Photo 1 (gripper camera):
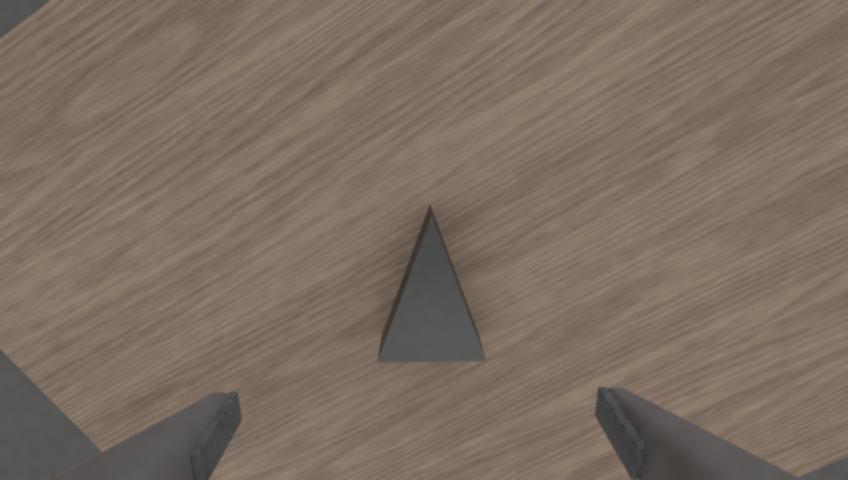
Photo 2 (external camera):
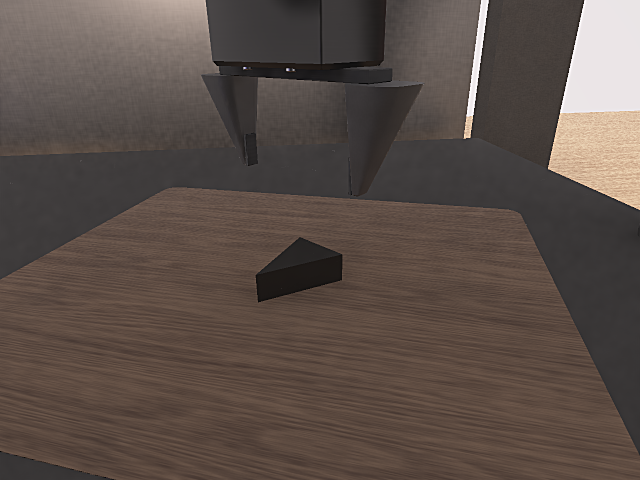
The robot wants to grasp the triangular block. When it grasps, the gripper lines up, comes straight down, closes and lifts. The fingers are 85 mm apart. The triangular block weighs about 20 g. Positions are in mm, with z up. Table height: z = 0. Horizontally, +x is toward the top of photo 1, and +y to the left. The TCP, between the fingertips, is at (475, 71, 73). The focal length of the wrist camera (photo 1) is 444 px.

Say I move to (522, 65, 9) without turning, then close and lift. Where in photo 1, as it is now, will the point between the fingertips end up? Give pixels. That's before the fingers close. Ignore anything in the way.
(435, 171)

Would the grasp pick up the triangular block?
No
